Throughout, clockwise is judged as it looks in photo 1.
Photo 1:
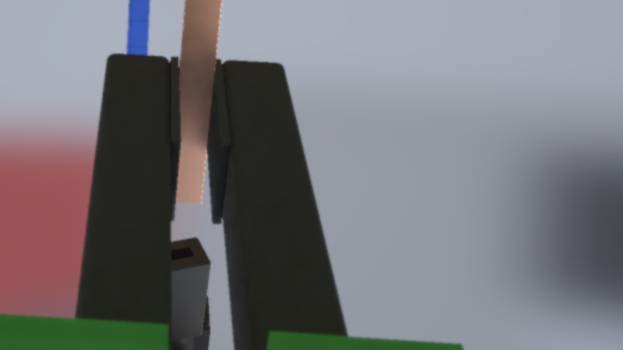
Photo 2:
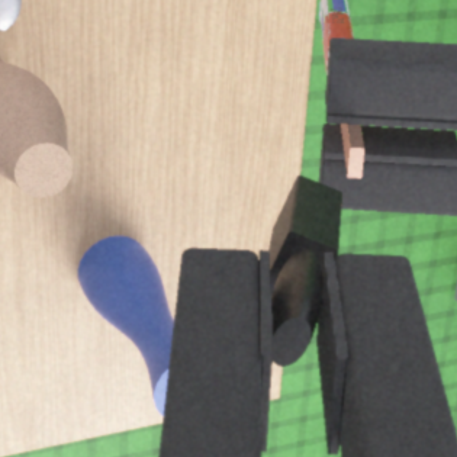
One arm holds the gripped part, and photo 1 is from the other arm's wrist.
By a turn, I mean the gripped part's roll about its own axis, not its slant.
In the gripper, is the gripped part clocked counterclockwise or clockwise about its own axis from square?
counterclockwise
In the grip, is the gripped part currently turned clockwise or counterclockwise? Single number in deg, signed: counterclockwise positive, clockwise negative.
+19
